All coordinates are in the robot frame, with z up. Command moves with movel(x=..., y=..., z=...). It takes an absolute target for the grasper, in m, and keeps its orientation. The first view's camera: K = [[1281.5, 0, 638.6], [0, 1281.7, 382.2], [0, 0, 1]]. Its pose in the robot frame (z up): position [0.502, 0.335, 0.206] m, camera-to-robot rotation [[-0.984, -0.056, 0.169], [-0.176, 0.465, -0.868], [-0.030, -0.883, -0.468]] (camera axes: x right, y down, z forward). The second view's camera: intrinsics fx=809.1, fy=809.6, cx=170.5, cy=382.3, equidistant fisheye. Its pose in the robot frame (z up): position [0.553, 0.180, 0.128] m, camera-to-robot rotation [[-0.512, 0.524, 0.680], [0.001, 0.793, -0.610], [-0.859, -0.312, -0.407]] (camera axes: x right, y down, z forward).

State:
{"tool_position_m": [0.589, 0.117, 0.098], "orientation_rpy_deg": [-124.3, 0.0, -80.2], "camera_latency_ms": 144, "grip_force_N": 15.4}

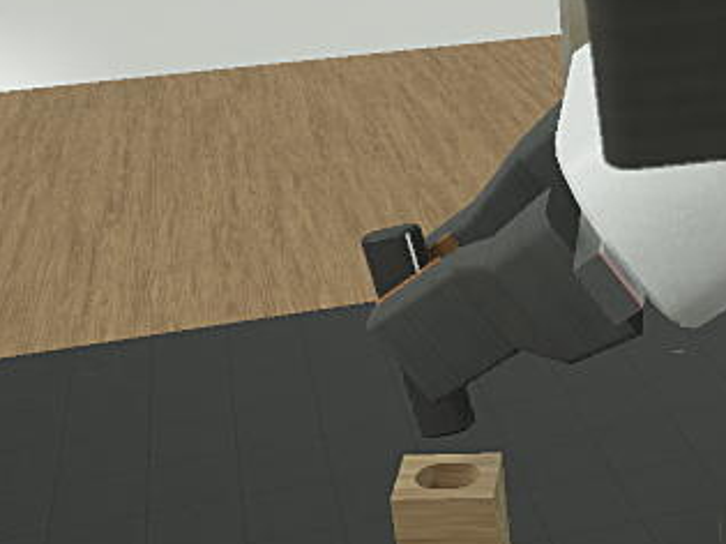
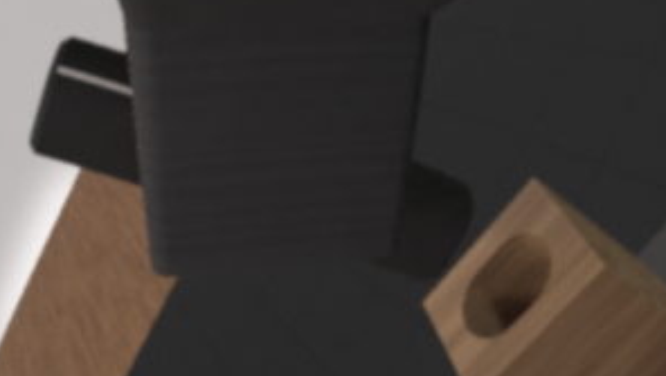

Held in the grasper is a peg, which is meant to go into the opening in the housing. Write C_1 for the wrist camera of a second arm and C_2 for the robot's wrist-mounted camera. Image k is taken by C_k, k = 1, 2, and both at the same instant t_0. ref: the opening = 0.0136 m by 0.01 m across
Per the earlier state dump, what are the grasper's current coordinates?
[0.589, 0.117, 0.098]
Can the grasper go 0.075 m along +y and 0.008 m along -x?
movel(x=0.581, y=0.192, z=0.098)
